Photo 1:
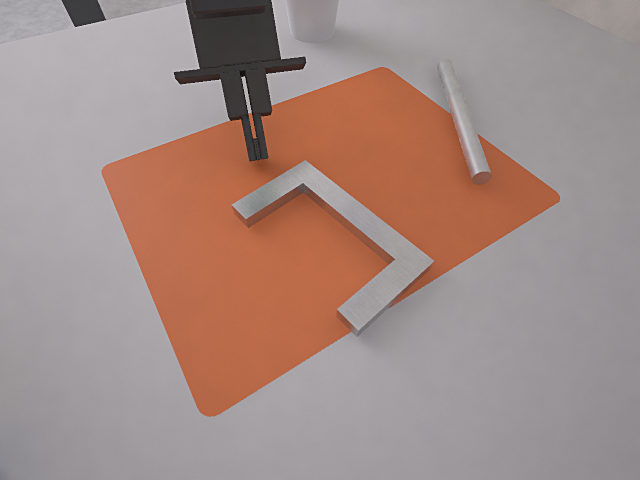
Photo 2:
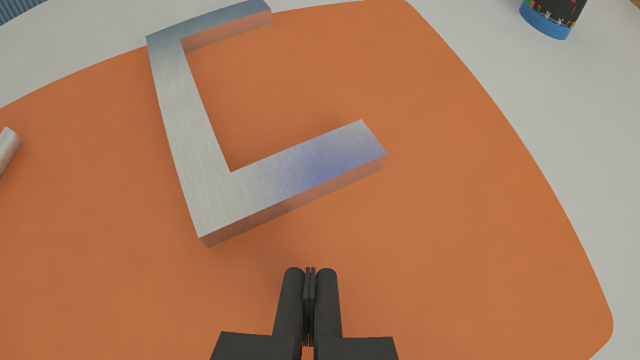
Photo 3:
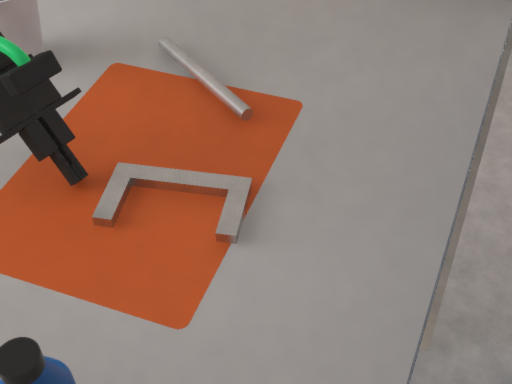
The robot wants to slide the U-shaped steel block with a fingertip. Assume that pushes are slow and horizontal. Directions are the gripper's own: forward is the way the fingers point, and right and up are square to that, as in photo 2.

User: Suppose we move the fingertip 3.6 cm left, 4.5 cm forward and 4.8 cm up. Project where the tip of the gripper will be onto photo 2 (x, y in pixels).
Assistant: (237, 142)

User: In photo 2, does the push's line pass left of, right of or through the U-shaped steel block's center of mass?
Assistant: Through it

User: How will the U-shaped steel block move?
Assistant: It slides along with almost no turn.
